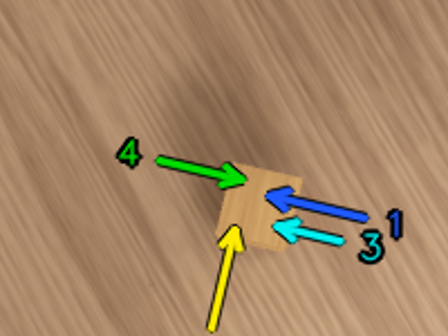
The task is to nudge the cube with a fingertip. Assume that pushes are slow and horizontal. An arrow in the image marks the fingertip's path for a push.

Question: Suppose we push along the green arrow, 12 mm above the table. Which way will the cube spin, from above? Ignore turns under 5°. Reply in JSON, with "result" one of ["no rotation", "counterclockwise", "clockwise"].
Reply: {"result": "clockwise"}
